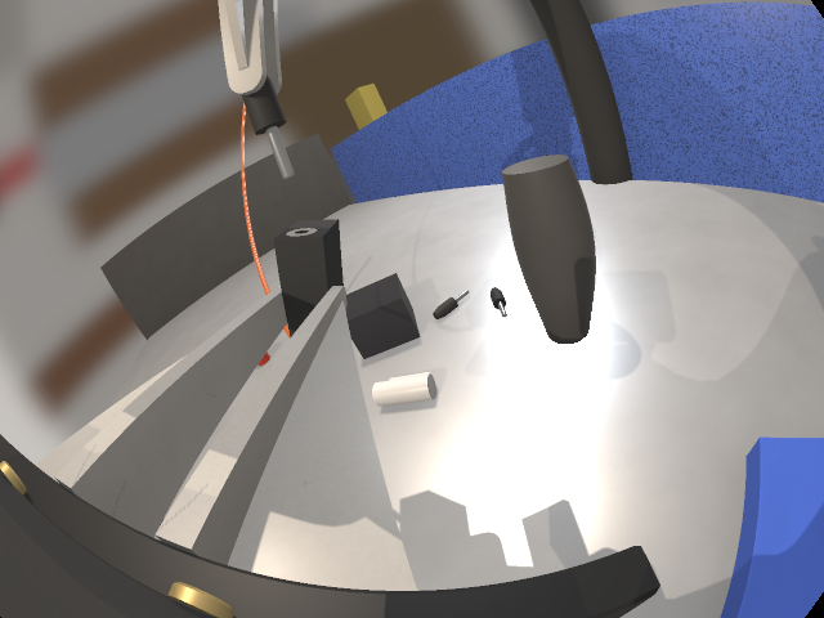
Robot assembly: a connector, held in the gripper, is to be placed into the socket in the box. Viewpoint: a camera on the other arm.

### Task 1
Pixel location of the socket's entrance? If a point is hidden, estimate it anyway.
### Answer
[301, 232]
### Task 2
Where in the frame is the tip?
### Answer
[289, 177]
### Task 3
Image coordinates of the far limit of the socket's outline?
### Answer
[301, 230]
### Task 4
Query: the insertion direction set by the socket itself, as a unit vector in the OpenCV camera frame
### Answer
[0.00, 0.89, 0.46]
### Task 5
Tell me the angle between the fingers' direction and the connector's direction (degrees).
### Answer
10 degrees
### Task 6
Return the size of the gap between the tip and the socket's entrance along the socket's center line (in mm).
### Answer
17.6 mm
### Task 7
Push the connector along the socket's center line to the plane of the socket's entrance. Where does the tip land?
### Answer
[294, 230]
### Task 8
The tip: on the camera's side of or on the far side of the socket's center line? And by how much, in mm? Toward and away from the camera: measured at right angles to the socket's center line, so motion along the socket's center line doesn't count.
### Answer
Far side, 4.4 mm
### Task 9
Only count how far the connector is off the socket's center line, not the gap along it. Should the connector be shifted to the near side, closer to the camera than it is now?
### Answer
Yes
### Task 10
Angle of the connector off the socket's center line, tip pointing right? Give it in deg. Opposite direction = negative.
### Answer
17
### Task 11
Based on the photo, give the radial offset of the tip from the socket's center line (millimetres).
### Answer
5.1 mm
